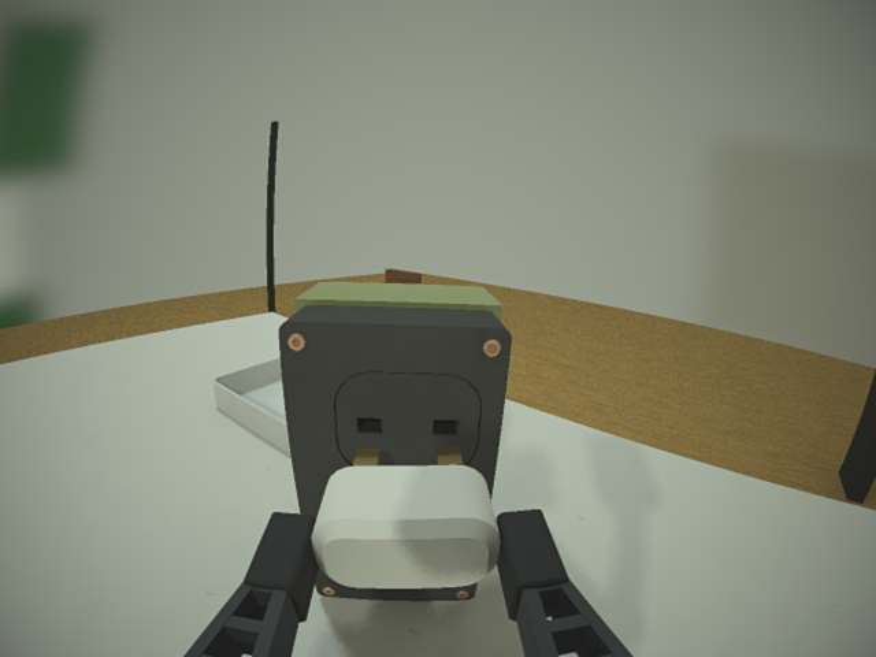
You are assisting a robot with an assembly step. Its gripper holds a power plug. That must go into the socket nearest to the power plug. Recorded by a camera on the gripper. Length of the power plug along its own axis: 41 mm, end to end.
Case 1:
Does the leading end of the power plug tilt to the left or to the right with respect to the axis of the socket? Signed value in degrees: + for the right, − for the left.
+1
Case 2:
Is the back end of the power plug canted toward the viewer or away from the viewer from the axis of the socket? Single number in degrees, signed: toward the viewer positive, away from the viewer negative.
0
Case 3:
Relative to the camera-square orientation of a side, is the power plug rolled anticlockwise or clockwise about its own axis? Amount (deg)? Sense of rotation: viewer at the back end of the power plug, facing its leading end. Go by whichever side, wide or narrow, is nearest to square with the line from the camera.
4 deg anticlockwise
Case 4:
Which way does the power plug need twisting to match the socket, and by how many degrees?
Clockwise, 3°
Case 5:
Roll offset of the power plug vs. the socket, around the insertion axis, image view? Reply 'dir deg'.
ccw 3
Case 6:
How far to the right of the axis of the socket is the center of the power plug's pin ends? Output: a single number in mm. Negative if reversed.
+0.4
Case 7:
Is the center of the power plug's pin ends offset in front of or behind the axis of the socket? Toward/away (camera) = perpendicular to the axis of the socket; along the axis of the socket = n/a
behind
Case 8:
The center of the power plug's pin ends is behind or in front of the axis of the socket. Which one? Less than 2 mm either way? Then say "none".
behind
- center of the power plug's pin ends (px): [408, 453]
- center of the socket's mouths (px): [407, 427]
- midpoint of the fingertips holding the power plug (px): [406, 536]
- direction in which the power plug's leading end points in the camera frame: [-0.05, -0.27, 0.96]
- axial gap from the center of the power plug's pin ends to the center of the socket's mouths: 7.0 mm
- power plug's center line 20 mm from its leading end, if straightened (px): [407, 498]
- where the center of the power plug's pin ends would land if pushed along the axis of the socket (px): [408, 440]
